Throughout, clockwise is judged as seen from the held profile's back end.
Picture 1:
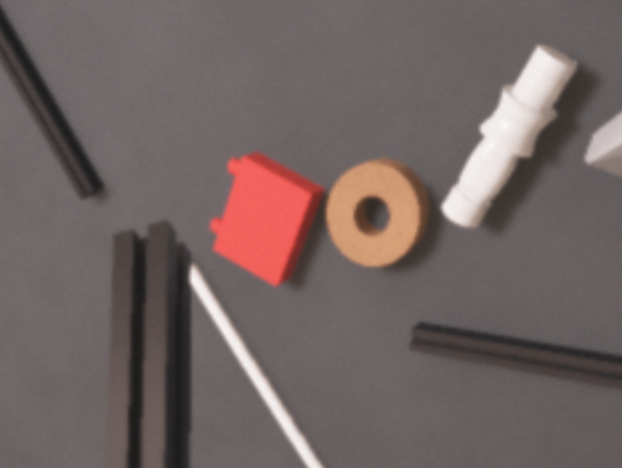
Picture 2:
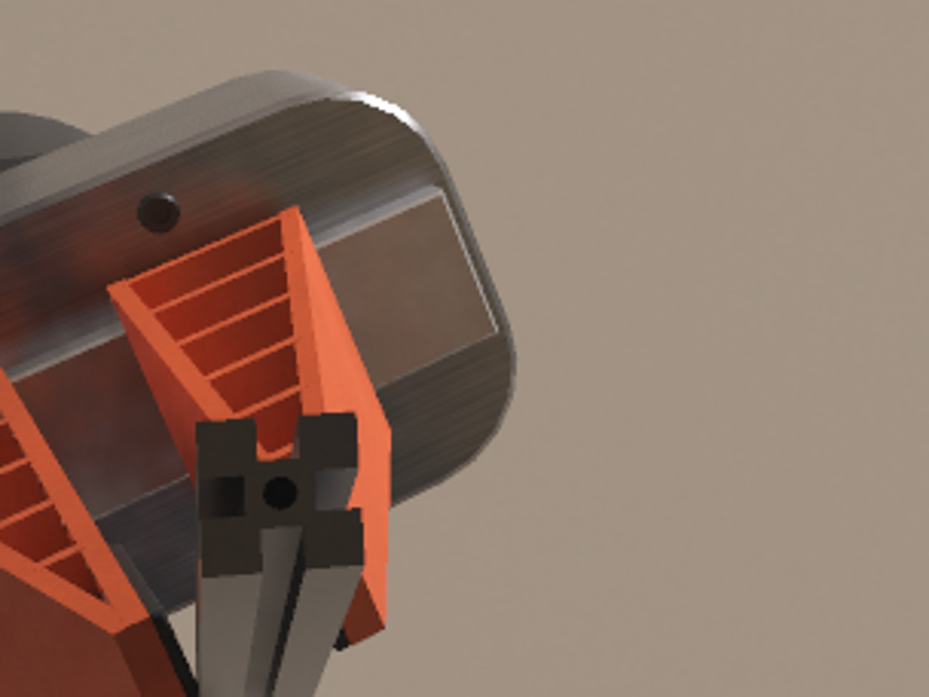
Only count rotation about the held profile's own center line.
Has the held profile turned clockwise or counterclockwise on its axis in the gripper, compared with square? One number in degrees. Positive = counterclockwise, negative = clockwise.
22.3
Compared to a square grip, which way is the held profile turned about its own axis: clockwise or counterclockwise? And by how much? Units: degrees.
Counterclockwise, 22.3°
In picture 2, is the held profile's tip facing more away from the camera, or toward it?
Toward
